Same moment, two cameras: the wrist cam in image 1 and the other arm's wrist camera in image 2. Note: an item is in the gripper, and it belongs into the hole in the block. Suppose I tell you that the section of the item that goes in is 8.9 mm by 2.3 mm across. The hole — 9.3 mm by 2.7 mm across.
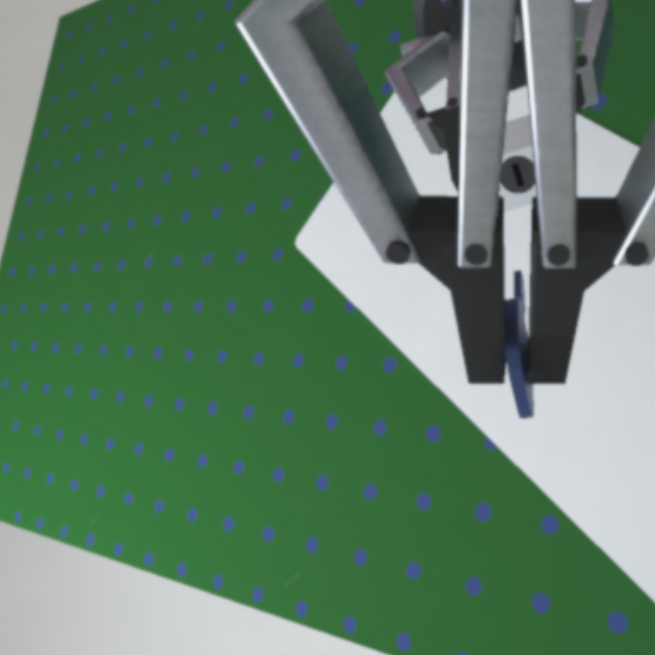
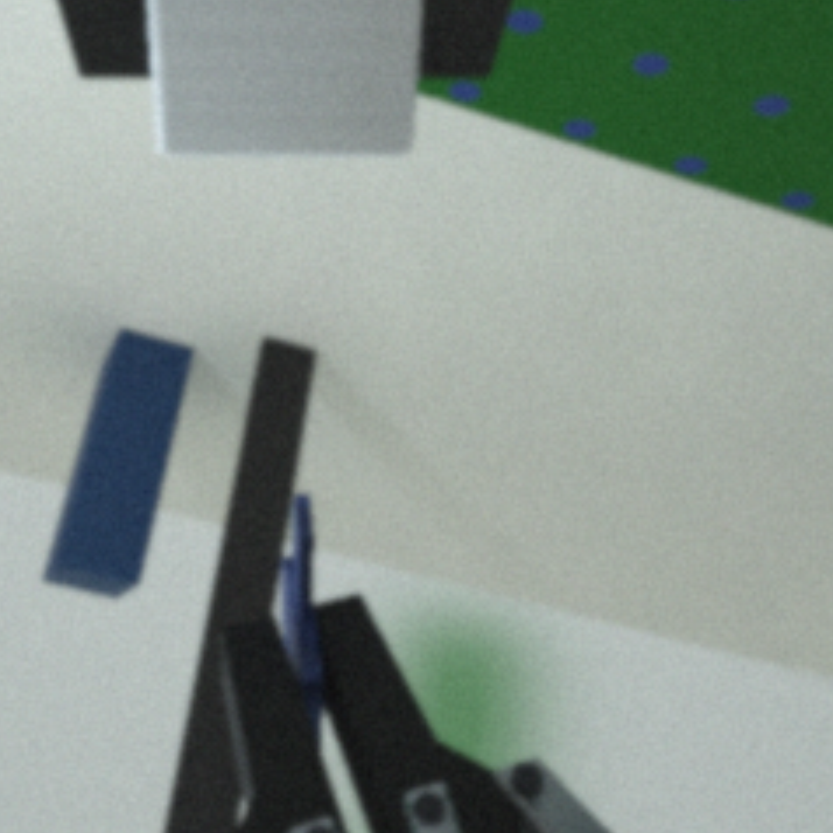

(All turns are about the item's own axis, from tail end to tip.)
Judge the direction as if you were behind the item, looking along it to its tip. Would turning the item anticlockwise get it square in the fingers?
No
